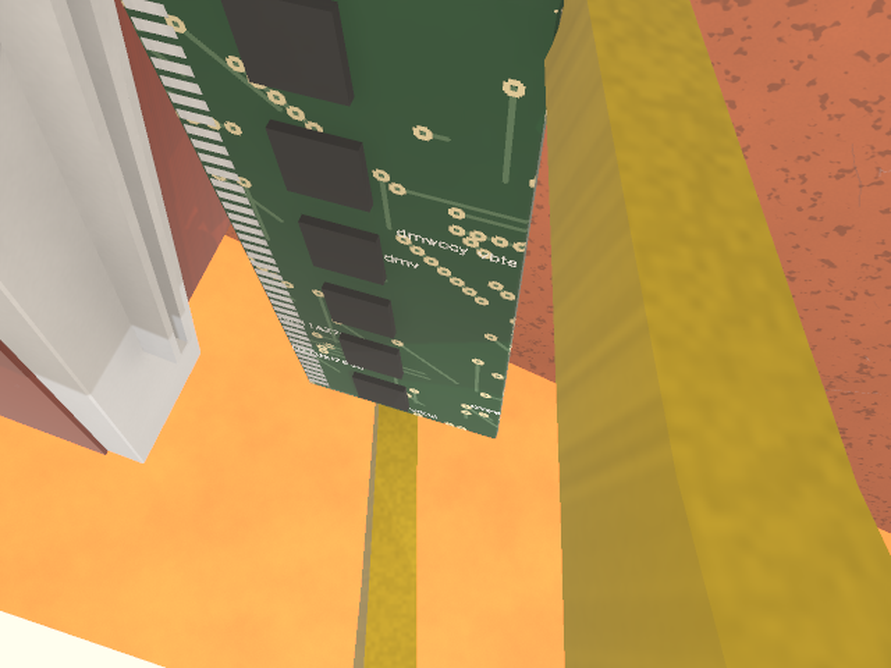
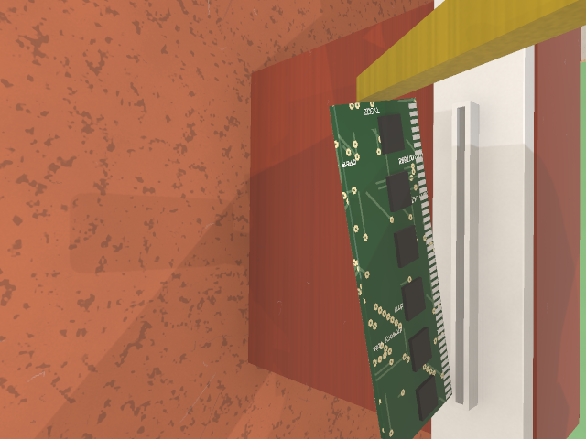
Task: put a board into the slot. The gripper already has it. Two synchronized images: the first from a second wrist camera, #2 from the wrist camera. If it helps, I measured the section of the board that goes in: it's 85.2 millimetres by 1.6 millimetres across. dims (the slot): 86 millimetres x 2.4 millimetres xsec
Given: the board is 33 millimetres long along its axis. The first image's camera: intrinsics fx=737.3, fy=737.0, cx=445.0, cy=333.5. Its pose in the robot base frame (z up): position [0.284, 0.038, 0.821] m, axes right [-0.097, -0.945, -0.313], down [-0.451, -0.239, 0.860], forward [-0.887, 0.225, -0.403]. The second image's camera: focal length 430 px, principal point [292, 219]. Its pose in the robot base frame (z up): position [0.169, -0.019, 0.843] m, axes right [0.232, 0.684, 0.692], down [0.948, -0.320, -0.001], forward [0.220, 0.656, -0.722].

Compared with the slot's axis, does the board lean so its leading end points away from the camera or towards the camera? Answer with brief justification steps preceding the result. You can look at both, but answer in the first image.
If it were straight, the board would be seen about 78° from end-on
It's seen about 65° from end-on
Its tail end leans 78 - 65 = 13° towards the camera, so its leading end points away from the camera
Final answer: Away
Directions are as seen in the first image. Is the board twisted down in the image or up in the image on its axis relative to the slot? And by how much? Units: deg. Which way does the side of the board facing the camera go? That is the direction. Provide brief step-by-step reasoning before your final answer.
Across its leading end, its midline runs from [243, 250] to [248, 239]
Matched to the slot, that would run from [243, 250] to [248, 239]
So it's rolled about 0°
Final answer: 0°
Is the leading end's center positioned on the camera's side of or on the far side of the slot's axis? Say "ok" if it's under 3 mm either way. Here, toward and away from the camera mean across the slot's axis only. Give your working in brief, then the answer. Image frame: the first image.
The first image: leading end at [245, 244], slot at [147, 226]
The second image: leading end at [432, 254], slot at [460, 254]
Let g be the gap along the axis, d the offset away from the first image's camera, and s the offset downward in the first image
s ≈ -2.4 mm
In the first image it looks 10.7 mm out along the axis: 0.95 g + 0.32 d = 10.7
In the second image it looks -0.8 mm across the axis (down is positive): -0.97 d - 0.26 s = -0.8
Solving: g = 10.8 mm, d = 1.5 mm
Final answer: ok
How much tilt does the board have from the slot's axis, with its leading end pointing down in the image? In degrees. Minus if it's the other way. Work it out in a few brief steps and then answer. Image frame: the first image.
Leading end at [245, 244]
30 mm back along its center line: [487, 312]
If it were straight, that would be at [477, 339]
The difference has a component of 27.2 px up in the image
At about 8.49 px/mm, that's 27.2 / 8.49 = 3.2 mm
Its tail end leans asin(3.2 / 30) = 6° that way, so its leading end points down in the image
Final answer: 6
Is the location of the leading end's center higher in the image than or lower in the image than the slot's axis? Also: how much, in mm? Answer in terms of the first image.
2.4 mm higher
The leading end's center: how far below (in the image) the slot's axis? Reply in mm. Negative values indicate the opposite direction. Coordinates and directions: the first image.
-2.4
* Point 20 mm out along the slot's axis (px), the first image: [309, 292]
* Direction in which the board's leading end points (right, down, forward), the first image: [-0.95, -0.27, 0.15]
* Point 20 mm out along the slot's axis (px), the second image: [425, 258]
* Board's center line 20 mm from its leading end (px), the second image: [393, 277]
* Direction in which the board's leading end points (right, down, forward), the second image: [0.71, -0.24, 0.67]
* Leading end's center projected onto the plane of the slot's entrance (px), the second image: [451, 252]
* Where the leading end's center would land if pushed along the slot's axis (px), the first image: [159, 209]
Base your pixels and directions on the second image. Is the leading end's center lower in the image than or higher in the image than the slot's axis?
Higher
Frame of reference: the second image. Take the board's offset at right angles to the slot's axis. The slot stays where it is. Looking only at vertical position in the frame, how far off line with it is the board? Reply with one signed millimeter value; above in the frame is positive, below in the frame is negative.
+0.8 mm
